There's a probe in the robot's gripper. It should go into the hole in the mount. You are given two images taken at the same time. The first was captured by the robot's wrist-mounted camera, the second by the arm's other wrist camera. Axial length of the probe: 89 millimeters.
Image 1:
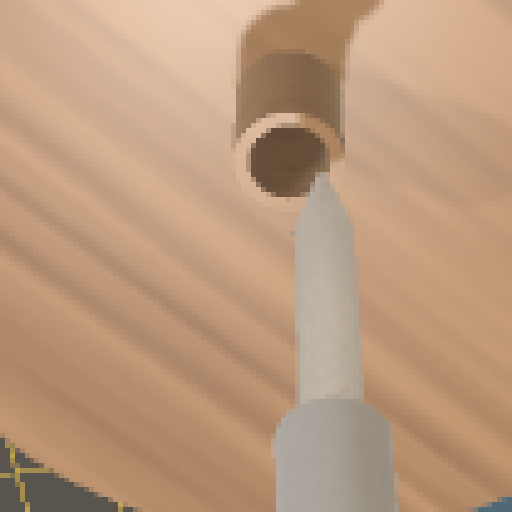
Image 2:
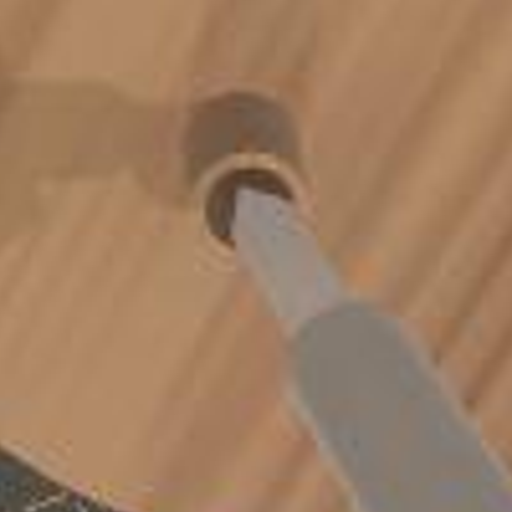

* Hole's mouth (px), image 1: [289, 162]
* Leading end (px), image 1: [321, 175]
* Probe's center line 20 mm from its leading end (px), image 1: [327, 320]
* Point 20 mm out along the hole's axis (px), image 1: [290, 272]
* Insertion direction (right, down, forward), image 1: [0.04, -0.52, 0.85]
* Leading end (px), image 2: [243, 191]
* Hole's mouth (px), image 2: [249, 209]
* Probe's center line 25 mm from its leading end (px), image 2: [317, 311]
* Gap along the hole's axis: 2.8 mm
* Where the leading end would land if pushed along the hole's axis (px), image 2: [241, 177]
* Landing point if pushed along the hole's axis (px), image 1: [321, 161]
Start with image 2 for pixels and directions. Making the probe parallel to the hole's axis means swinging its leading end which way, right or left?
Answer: Right
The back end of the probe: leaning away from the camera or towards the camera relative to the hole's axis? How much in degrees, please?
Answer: 2 deg towards
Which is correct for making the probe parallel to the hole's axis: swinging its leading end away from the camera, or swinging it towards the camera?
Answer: Towards
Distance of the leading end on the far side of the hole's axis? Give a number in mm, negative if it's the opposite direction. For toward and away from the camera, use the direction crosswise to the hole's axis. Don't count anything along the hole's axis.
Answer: -3.0
